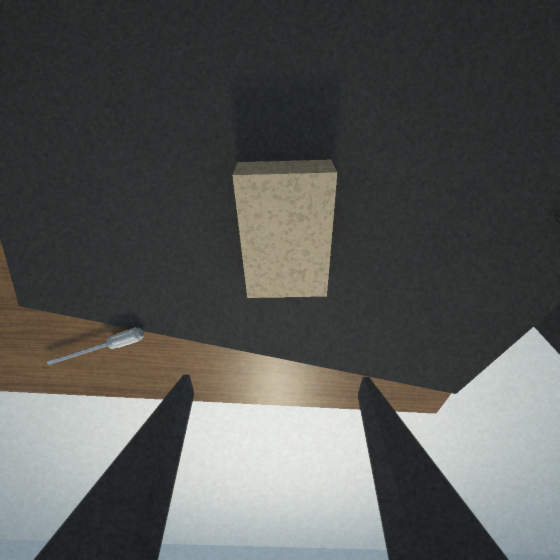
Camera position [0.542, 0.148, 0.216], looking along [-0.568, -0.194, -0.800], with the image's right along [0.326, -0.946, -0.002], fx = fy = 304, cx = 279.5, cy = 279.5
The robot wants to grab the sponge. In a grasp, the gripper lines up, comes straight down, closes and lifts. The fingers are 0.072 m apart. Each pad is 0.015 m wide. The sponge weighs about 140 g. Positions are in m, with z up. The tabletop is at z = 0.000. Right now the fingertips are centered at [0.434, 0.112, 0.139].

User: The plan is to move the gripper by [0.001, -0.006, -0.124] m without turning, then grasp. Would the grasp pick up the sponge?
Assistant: Yes.

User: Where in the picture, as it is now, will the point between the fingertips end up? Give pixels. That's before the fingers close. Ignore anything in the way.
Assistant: [285, 241]

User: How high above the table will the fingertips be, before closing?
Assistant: 0.014 m

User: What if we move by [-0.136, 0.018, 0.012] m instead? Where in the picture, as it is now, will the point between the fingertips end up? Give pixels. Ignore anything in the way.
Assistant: [181, 514]

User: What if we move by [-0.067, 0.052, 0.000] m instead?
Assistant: [139, 437]

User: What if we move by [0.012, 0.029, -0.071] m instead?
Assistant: [237, 254]

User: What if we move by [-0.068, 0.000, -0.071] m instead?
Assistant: [248, 352]

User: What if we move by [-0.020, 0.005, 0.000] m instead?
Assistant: [251, 405]

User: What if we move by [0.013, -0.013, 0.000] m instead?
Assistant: [317, 373]

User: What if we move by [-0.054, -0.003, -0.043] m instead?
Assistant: [254, 373]

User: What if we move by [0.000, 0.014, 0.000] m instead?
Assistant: [245, 378]
